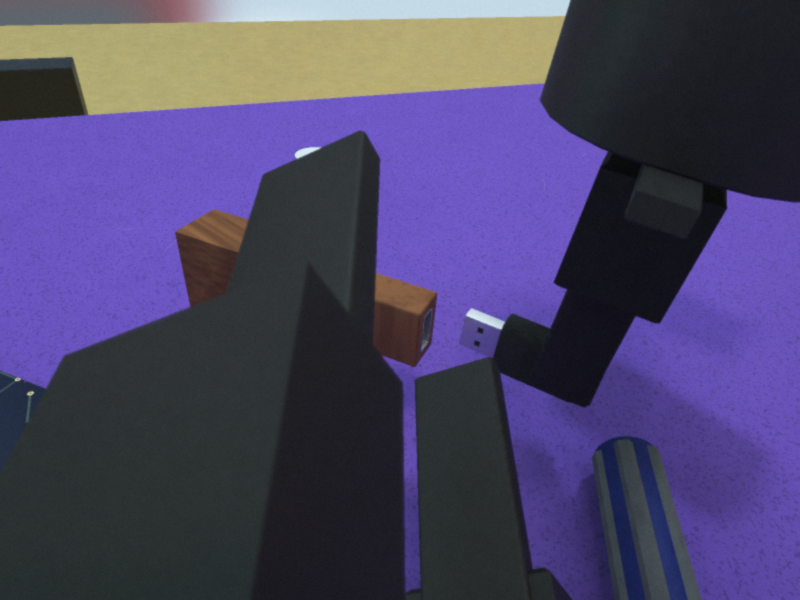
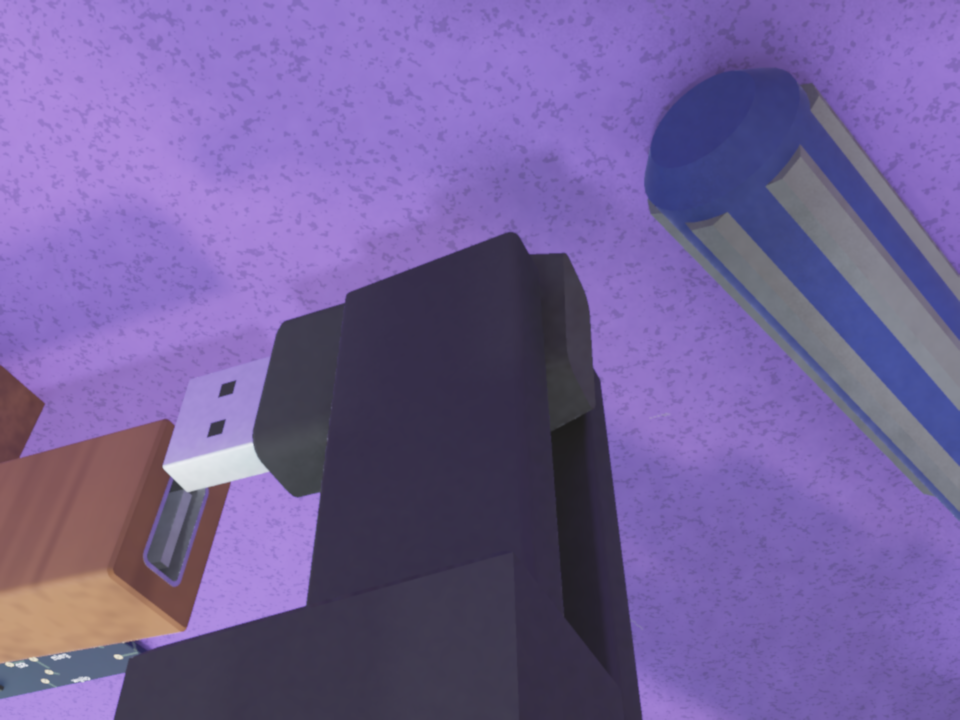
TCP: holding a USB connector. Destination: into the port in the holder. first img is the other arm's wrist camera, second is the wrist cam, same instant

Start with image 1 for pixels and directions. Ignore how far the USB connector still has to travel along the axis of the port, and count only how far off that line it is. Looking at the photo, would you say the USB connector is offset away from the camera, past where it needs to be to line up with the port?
Yes

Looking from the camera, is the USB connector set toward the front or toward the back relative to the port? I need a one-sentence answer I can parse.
It is set toward the back.

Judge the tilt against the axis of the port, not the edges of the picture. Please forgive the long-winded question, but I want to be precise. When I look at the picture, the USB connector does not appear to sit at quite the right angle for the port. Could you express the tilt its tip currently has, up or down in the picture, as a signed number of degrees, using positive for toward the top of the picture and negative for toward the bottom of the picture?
+4.2°

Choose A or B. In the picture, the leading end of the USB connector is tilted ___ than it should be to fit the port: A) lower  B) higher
B

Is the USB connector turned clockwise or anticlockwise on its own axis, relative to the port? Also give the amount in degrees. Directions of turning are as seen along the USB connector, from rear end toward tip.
0.3 deg clockwise
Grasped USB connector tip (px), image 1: (464, 326)
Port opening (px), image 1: (426, 330)
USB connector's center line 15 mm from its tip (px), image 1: (509, 344)
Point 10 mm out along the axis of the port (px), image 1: (457, 340)
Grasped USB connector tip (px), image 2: (187, 434)
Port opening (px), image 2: (177, 521)
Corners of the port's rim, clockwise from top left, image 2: (178, 462), (206, 488), (175, 584), (145, 559)
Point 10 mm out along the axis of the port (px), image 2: (250, 505)
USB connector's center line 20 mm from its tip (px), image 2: (358, 388)
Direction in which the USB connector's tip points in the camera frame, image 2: [-0.92, 0.25, 0.30]
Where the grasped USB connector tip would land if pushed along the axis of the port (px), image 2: (122, 451)
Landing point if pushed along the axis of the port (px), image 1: (438, 317)
